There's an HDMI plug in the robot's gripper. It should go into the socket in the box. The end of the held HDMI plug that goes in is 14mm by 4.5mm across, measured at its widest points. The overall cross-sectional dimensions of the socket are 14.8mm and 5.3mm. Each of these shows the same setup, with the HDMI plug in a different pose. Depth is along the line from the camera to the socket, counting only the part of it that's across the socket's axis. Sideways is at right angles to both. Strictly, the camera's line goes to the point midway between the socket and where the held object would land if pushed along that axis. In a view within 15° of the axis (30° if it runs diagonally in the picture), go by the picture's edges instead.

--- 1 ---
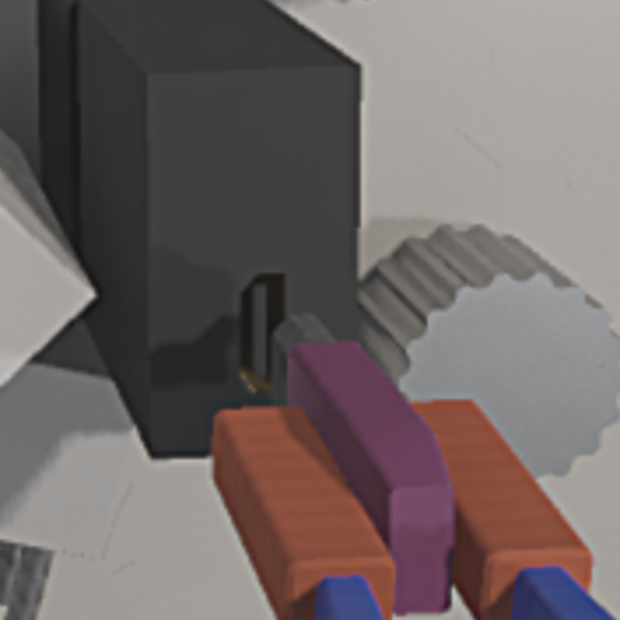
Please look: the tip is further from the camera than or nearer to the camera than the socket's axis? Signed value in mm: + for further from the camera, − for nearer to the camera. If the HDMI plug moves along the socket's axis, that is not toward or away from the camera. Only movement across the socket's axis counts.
0

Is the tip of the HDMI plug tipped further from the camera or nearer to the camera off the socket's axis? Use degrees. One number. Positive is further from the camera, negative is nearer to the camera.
0

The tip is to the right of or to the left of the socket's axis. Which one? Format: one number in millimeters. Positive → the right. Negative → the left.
0

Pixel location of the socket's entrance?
(262, 334)

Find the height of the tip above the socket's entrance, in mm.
10

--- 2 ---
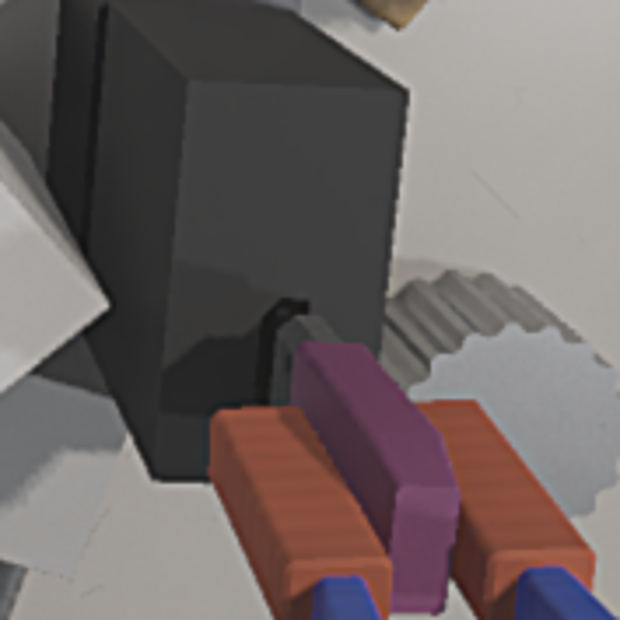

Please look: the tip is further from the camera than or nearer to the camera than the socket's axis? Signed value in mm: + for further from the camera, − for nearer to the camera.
0

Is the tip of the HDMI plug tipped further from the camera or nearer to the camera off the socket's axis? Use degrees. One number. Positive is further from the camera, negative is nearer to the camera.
0

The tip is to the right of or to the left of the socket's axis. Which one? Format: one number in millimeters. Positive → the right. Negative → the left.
0

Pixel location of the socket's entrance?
(280, 361)

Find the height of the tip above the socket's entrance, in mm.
3

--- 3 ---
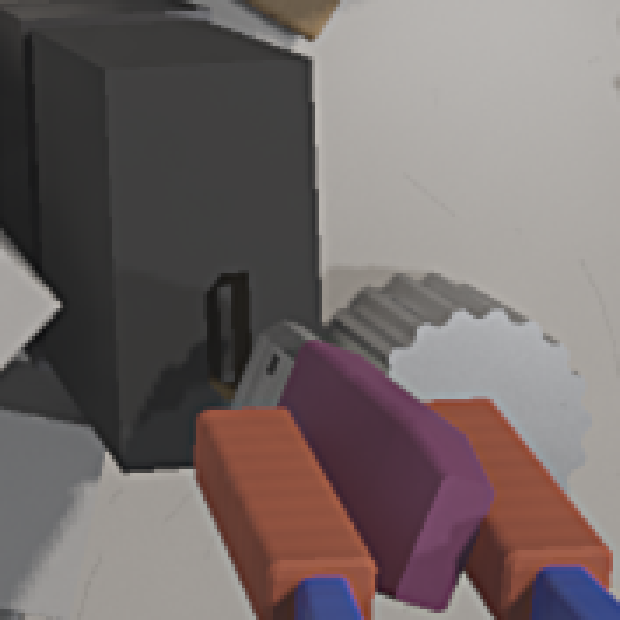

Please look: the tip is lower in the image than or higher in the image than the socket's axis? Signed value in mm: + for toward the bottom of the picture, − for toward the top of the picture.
2

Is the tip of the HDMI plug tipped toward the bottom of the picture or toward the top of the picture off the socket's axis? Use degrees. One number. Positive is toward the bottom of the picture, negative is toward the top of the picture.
-6

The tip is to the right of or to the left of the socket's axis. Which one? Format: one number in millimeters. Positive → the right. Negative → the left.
0

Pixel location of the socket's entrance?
(229, 336)

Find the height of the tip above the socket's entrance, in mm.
9

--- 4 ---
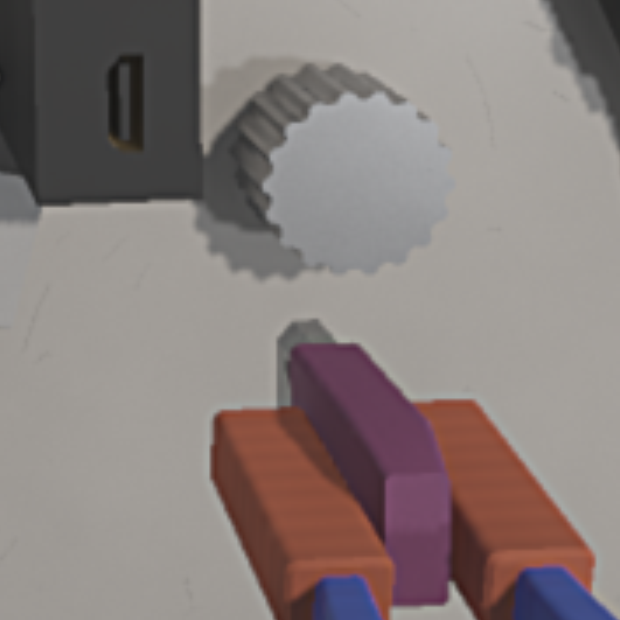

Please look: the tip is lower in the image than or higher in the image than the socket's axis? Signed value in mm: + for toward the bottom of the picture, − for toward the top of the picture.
14

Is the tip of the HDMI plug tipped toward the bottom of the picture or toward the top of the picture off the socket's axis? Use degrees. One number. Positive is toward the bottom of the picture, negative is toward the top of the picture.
3

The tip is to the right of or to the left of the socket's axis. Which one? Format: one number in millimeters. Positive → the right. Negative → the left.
6

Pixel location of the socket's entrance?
(125, 104)

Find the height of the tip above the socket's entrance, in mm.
57

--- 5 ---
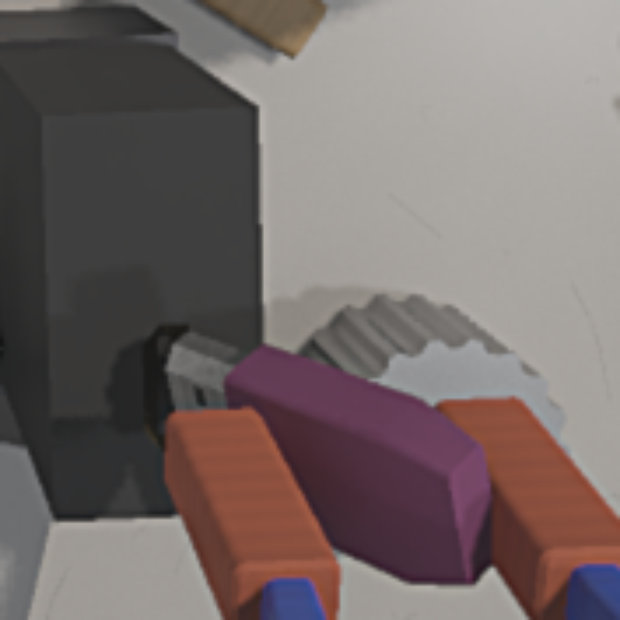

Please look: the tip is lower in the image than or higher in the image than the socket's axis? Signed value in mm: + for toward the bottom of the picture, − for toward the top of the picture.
-2

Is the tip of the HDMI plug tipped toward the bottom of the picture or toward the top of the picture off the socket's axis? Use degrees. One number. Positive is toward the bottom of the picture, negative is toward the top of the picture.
1

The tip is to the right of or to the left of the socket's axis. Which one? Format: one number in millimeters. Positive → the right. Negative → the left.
0

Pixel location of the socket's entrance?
(166, 388)

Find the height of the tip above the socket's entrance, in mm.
7

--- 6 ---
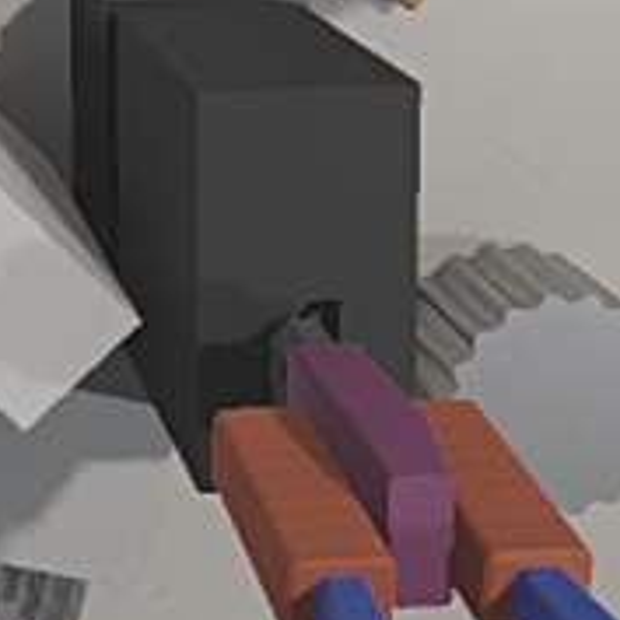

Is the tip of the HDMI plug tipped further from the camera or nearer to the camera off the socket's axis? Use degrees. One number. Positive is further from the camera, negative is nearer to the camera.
2

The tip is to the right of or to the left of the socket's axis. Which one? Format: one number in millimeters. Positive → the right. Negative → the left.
-3

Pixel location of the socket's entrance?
(316, 363)

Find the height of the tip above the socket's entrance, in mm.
3

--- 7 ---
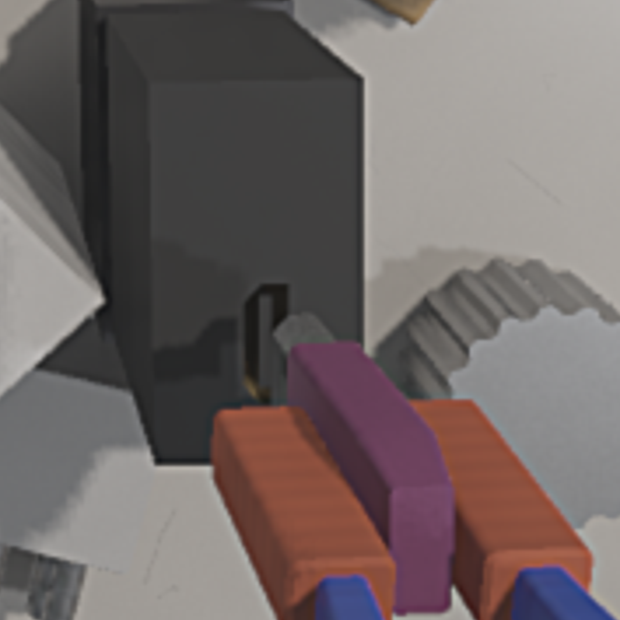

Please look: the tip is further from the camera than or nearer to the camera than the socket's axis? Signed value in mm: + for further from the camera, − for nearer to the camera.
-2

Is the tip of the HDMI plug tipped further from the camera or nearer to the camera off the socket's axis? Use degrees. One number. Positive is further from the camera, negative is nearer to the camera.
-4

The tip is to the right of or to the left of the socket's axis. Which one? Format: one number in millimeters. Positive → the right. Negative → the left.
1

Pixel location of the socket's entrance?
(266, 344)

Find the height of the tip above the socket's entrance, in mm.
12

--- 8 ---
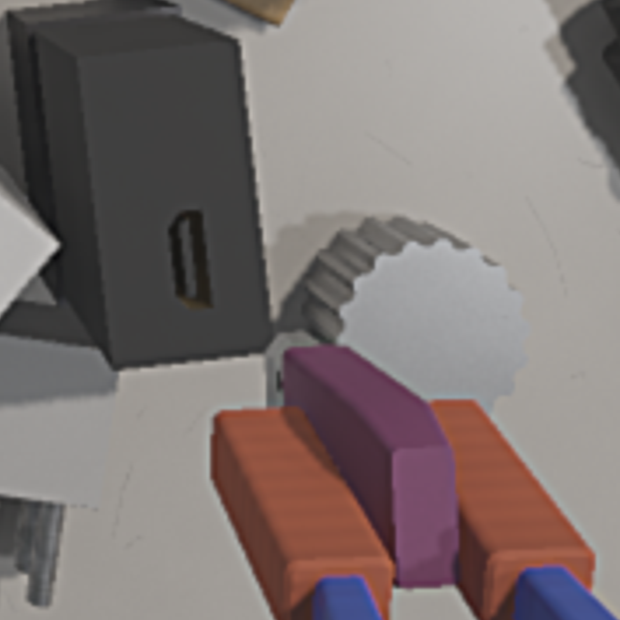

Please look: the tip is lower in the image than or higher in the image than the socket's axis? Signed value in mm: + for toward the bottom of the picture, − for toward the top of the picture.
0

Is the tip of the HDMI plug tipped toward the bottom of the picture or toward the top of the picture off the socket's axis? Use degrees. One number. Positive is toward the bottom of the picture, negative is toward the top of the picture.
1

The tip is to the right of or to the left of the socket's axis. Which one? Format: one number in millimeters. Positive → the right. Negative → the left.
-5

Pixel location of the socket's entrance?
(189, 260)

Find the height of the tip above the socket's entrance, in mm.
58
